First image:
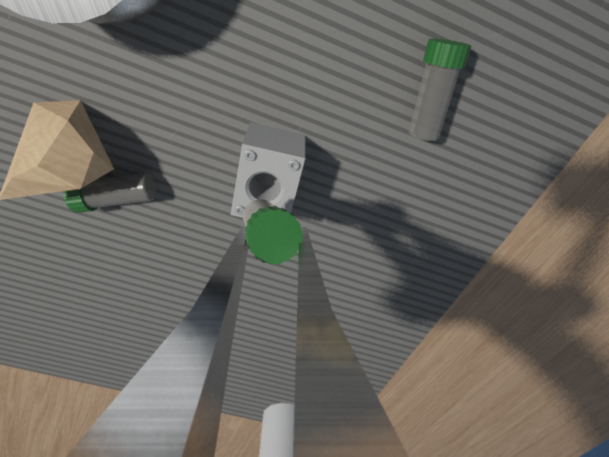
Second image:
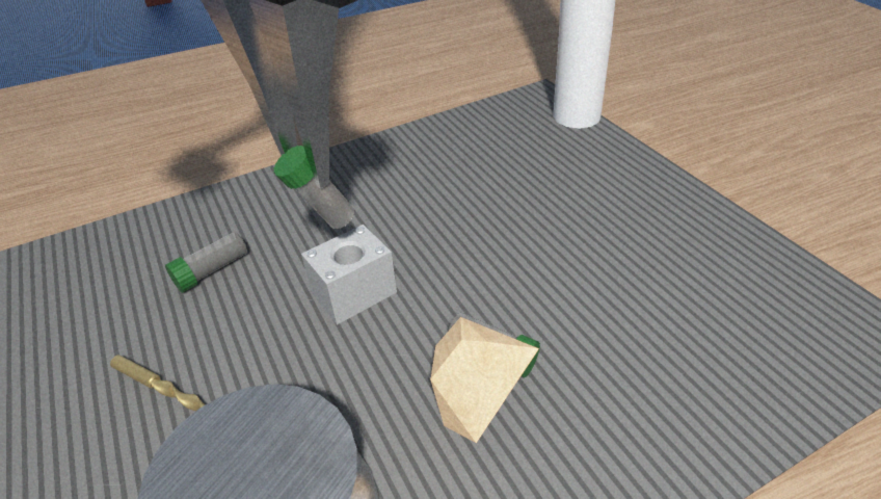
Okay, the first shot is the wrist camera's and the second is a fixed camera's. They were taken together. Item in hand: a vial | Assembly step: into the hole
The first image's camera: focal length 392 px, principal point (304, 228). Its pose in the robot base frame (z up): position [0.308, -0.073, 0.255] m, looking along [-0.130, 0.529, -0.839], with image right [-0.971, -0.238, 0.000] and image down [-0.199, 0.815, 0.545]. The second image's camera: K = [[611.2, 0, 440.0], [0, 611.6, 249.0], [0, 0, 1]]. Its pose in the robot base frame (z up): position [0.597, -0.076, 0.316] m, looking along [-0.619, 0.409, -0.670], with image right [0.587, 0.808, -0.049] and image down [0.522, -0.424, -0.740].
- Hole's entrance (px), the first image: (264, 189)
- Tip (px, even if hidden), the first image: (260, 216)
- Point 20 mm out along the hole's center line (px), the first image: (261, 205)
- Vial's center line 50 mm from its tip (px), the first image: (273, 234)
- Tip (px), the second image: (342, 217)
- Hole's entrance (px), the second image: (347, 252)
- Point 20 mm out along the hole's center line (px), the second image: (343, 230)
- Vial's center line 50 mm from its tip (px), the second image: (295, 166)
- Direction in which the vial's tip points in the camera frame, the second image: [0.45, 0.57, 0.69]
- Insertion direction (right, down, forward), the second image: [0.05, 0.74, 0.67]
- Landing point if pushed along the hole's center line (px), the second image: (349, 251)
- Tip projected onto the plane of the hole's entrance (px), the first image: (264, 191)

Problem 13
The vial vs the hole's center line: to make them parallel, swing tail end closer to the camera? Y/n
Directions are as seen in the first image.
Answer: No

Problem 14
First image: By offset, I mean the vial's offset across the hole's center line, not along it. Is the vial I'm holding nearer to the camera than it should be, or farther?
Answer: It's farther than it should be.

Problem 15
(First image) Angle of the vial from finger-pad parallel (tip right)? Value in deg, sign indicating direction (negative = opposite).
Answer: -13

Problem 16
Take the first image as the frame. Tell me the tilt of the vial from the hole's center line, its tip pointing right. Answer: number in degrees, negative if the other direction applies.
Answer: -8

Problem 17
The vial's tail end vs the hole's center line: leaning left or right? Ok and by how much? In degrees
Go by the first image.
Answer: Right, 8°
